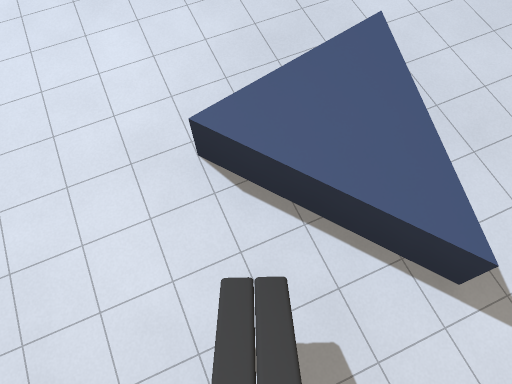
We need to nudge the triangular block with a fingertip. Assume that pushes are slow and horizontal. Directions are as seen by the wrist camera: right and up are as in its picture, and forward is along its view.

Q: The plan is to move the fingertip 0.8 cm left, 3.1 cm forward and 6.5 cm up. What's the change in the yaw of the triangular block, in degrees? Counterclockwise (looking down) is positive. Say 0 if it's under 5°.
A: -35

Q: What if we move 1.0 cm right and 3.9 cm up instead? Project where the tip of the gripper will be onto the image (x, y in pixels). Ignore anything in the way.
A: (294, 145)

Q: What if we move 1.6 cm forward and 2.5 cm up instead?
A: (254, 199)

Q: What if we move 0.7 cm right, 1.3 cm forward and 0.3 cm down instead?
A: (280, 299)

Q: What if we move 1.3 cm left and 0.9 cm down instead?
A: (203, 338)
